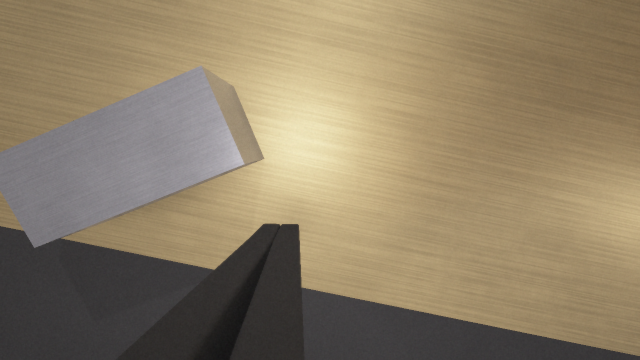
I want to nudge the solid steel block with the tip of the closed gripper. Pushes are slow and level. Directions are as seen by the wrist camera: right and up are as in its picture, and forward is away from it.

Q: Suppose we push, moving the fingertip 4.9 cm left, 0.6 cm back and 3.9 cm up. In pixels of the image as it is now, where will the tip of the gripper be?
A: (165, 159)

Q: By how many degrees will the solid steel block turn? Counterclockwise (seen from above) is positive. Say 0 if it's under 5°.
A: 24

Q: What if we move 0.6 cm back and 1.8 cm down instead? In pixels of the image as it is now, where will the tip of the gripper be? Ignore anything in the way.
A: (278, 292)

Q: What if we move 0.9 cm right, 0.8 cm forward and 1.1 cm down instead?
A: (303, 264)
